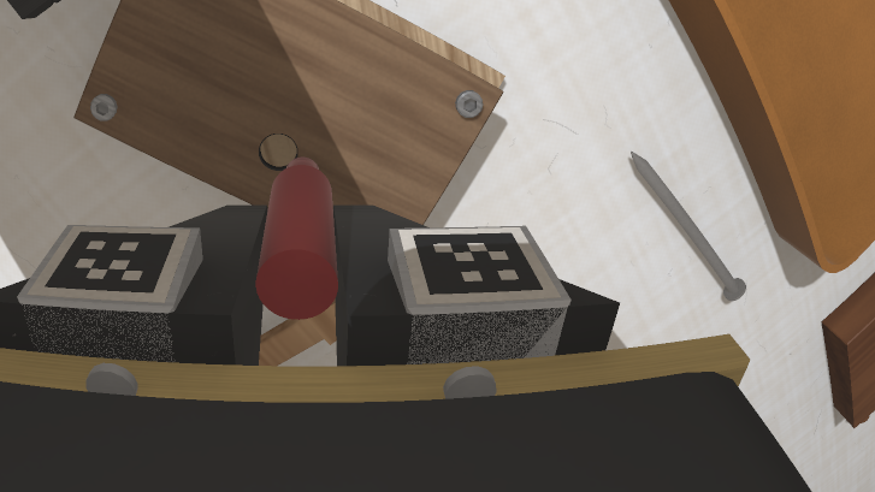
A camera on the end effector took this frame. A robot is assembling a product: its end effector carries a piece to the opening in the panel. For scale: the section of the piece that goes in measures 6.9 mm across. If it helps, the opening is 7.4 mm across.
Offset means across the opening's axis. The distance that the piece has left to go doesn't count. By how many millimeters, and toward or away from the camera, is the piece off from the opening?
3.7 mm away from the camera.
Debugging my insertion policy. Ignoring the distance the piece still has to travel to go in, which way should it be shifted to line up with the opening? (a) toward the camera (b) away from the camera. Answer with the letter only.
a
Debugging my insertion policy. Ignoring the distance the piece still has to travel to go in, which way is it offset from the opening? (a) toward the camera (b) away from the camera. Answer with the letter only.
b
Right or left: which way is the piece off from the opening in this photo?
It's off to the right.
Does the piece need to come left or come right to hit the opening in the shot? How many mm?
Left, 5.3 mm
